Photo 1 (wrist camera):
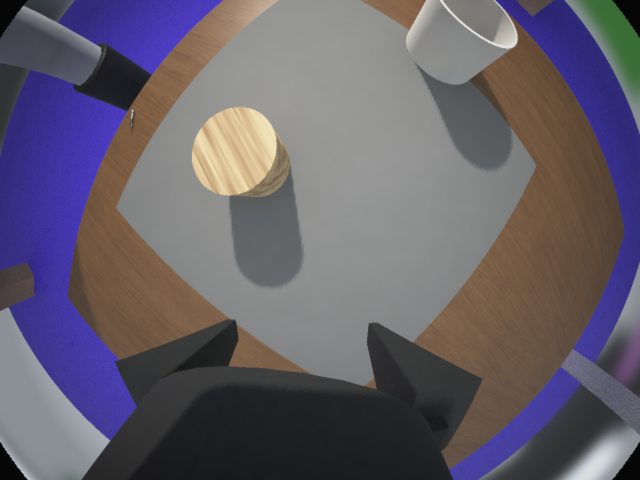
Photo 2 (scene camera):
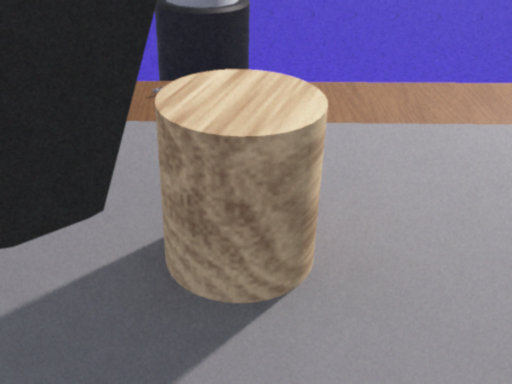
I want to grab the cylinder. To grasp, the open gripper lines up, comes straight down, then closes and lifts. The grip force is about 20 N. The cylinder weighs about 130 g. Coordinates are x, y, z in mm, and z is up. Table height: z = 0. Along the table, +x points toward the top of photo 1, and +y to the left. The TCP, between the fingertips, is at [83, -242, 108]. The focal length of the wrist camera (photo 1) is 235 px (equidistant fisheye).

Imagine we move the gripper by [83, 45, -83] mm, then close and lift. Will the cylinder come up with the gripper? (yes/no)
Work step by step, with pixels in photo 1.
Open fingertips: [216, 190] and [298, 187]
Their height above the table: 25 mm
Way in: clear.
The fingers overlap it by 45 mm from their tips.
Width at the pads: 59 mm
Once gripped, the pads press on it about 15° from head-on.
Weight: about 130 g
Center of mass: [246, 158], 26 mm horizontally from the middle of where it's gripped
The pads can hold that.
Answer: yes
